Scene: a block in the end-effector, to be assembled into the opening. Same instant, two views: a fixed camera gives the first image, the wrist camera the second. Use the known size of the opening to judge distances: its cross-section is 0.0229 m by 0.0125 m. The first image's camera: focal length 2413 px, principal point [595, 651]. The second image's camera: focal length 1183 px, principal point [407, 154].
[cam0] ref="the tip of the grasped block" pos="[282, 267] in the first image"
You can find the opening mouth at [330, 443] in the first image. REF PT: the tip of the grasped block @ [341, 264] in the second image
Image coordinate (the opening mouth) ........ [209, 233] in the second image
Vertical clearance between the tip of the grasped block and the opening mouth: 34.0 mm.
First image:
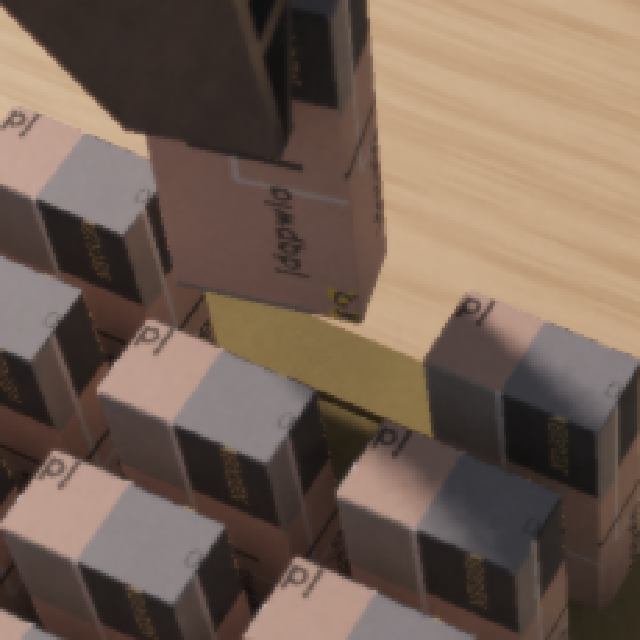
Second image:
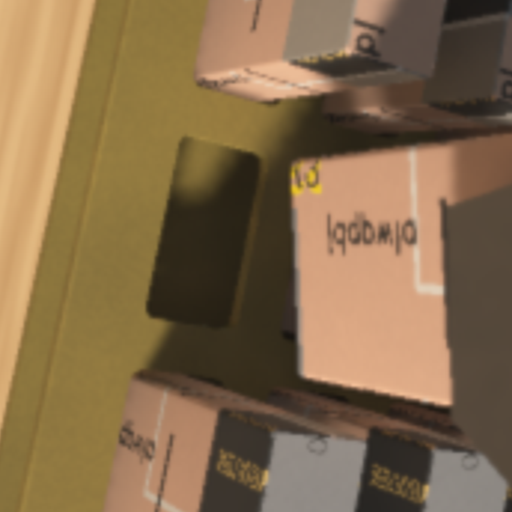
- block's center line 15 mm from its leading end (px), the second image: [426, 267]
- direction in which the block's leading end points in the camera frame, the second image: [-0.55, 0.06, 0.83]
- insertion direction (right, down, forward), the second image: [-0.55, 0.02, 0.84]
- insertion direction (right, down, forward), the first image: [0.01, 0.47, 0.88]
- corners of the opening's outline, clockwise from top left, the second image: [181, 132], [270, 154], [236, 332], [143, 317]
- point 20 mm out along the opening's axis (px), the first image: [311, 348]
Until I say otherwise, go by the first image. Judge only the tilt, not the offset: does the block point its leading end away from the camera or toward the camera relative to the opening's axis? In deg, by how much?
away, 2 deg
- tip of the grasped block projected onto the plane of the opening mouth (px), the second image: [205, 248]
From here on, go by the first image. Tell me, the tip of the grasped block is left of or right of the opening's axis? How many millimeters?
left, 1.5 mm
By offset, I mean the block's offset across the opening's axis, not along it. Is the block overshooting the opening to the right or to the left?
left
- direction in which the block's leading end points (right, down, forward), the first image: [-0.03, 0.45, 0.89]
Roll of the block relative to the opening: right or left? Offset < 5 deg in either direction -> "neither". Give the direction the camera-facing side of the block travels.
right
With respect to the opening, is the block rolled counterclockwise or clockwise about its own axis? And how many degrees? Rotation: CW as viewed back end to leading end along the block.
counterclockwise, 13 deg
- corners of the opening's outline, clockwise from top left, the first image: [275, 370], [437, 440], [387, 519], [223, 447]
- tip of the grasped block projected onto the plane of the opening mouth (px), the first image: [316, 436]
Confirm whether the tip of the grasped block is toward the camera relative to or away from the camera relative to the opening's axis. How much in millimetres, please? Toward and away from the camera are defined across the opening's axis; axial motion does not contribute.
away, 1.3 mm
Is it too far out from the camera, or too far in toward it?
Too far out from the camera, 1.3 mm.
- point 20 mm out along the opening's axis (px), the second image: [282, 239]
